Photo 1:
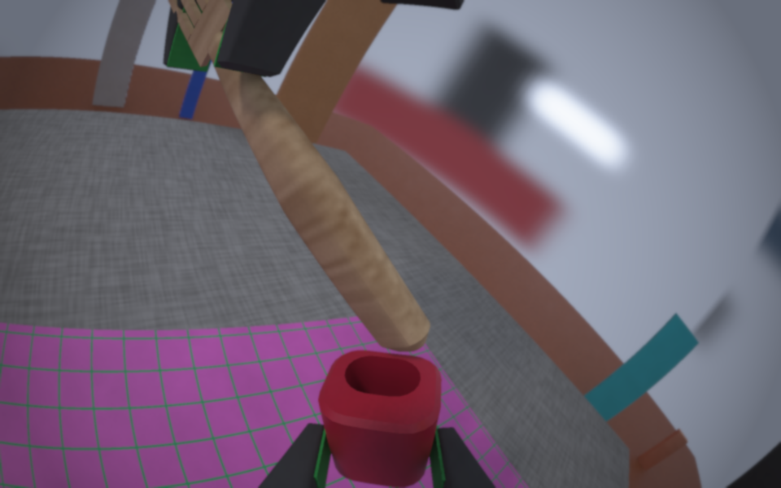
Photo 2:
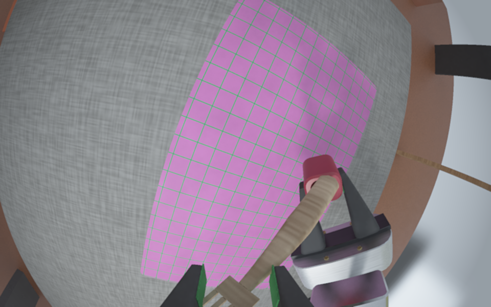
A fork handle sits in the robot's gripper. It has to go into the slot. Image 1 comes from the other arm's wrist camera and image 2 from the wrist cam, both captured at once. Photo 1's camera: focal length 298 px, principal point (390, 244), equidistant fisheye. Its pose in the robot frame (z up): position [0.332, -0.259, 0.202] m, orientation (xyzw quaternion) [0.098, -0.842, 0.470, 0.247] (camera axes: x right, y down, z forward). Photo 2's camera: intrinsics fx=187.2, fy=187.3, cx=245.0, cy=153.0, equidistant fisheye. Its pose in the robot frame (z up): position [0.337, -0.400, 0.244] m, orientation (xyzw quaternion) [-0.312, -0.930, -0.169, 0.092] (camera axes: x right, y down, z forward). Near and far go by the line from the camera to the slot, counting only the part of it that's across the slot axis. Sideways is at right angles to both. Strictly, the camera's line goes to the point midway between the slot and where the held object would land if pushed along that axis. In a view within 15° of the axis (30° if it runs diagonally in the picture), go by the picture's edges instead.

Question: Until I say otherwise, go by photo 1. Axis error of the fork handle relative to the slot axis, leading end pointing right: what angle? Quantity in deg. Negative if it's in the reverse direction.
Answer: 32
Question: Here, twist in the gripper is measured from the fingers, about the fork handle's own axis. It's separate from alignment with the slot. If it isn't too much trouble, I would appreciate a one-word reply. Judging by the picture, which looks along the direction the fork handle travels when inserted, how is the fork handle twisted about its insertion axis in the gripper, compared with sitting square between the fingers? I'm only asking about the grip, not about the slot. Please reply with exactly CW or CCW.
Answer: CCW
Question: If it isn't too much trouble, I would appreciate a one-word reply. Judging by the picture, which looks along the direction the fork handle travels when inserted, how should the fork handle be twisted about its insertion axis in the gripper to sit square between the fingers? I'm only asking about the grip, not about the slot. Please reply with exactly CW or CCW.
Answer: CW
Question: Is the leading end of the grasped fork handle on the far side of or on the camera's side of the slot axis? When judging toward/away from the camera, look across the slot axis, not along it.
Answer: Far side
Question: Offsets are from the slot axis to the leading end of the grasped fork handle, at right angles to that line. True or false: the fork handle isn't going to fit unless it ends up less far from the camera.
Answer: True
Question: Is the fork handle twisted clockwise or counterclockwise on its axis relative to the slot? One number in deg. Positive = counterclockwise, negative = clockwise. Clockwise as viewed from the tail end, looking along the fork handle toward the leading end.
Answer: -20
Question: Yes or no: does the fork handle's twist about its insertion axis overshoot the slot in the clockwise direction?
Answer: Yes
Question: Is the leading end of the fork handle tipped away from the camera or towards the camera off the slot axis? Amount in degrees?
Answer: 1° towards
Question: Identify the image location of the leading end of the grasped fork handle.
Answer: (410, 343)
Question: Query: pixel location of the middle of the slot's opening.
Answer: (382, 375)
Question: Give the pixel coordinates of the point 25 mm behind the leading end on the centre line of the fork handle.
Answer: (358, 269)
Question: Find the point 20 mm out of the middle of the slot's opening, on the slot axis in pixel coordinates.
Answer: (382, 312)
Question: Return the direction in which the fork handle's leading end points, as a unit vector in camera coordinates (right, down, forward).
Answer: [0.51, 0.81, 0.28]
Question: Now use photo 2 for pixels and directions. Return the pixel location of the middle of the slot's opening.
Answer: (323, 186)
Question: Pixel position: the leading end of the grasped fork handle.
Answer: (330, 179)
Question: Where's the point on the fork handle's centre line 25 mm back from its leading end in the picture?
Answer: (315, 202)
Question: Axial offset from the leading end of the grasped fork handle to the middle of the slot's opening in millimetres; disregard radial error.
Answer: 5.2 mm
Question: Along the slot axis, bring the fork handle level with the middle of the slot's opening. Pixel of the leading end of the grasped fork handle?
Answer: (329, 176)
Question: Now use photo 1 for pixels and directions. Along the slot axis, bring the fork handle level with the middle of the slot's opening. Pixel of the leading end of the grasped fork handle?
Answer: (409, 357)
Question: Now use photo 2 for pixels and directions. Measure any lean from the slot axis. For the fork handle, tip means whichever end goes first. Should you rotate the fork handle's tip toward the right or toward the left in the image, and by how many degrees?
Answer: Toward the left, 32°
